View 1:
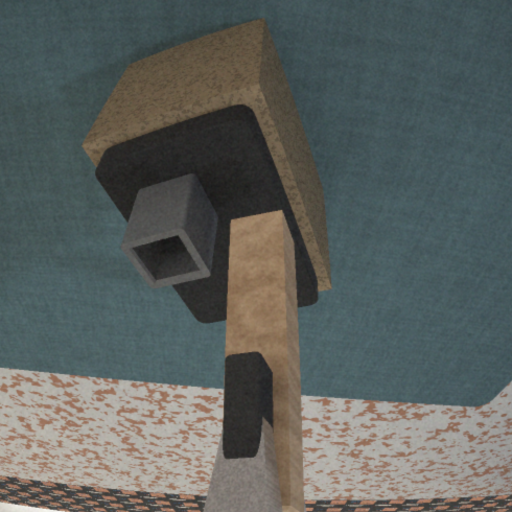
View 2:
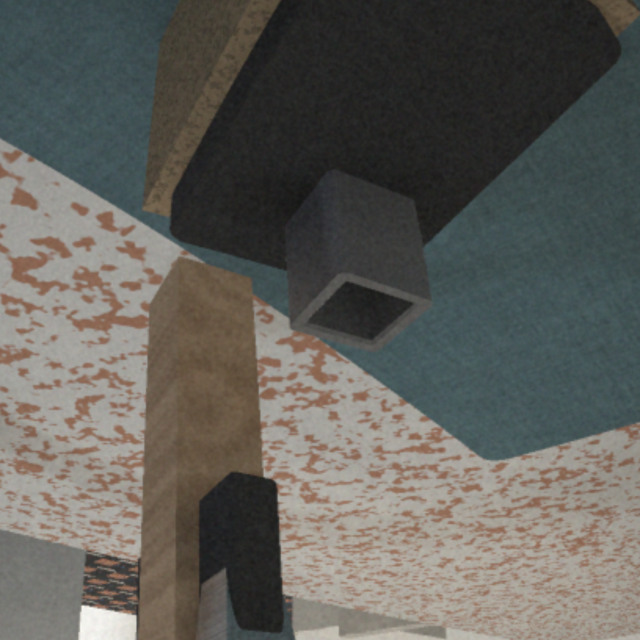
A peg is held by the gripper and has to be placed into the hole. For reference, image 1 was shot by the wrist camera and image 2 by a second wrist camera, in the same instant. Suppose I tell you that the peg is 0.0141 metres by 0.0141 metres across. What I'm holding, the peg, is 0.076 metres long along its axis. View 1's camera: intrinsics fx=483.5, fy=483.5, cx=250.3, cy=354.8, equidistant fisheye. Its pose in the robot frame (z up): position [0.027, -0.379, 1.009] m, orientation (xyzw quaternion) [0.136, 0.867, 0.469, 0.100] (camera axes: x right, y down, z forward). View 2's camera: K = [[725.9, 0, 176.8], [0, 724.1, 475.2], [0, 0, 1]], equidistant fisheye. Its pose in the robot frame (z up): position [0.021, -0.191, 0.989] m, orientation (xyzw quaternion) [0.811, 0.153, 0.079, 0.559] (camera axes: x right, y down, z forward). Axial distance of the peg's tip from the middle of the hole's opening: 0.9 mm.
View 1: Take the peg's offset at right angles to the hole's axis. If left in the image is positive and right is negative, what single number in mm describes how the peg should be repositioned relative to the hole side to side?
+26.6 mm

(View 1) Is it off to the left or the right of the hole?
right

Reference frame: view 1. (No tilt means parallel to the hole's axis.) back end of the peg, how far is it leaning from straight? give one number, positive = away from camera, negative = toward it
+5°

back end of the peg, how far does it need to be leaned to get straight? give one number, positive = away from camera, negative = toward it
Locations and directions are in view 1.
-5°

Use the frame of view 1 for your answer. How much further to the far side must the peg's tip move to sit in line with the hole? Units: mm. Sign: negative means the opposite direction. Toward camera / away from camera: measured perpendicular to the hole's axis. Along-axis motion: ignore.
18.7

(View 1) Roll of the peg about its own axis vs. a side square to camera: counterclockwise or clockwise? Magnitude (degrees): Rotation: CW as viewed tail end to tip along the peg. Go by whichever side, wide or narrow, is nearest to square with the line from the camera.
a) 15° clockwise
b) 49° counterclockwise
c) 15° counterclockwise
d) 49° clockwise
c

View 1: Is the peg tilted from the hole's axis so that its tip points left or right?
Left

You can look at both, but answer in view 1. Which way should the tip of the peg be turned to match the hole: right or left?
Right
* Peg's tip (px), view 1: x=263, y=229
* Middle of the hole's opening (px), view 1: x=166, y=260
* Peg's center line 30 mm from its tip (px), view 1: x=263, y=322
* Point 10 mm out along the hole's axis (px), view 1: x=160, y=285
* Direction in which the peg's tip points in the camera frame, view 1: [0.01, -0.89, 0.45]
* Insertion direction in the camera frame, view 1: [0.05, -0.84, 0.54]
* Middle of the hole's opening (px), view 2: x=360, y=315
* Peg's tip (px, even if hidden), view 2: x=199, y=287
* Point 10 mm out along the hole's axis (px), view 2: x=364, y=359
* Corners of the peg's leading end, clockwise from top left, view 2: x=181, y=256, x=245, y=276, x=215, y=316, x=155, y=299
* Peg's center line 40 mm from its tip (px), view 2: x=201, y=482
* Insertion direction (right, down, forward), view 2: [0.04, -0.93, 0.36]
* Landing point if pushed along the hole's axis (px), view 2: x=199, y=284
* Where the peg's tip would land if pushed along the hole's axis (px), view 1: x=263, y=227
